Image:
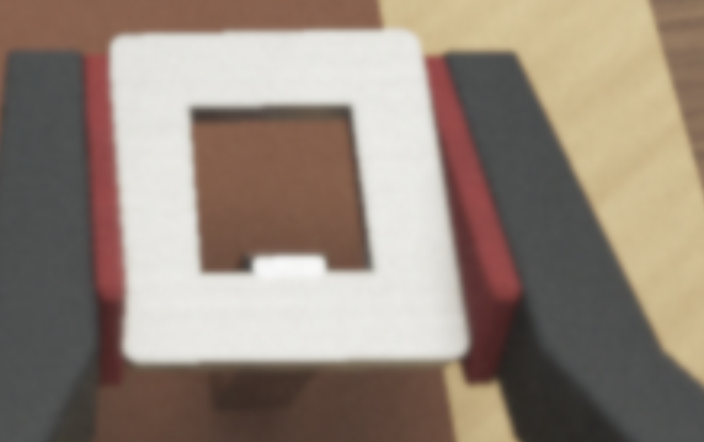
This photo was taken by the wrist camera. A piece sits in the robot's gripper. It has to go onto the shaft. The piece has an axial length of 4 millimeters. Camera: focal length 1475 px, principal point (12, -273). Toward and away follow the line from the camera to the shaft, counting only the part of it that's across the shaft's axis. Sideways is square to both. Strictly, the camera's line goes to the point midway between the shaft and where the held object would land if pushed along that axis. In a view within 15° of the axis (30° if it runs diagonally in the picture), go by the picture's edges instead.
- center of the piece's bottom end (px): (273, 202)
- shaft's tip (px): (292, 293)
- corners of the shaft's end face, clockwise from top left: (256, 260), (321, 259), (330, 327), (263, 329)
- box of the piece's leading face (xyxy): [110, 51, 457, 372]
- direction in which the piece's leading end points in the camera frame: [0.05, 0.56, 0.83]
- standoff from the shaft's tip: 1.8 mm
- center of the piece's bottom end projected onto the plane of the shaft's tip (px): (269, 209)

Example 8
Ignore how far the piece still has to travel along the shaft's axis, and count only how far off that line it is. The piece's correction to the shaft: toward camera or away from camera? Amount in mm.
Toward camera, 4.7 mm.

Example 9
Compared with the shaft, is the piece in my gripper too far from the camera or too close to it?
It's too far from the camera.

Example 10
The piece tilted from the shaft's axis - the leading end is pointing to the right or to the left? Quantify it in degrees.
right, 2°

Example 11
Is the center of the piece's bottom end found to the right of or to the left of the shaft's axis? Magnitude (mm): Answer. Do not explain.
left, 4.4 mm

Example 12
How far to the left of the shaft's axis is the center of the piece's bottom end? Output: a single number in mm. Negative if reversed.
+4.4
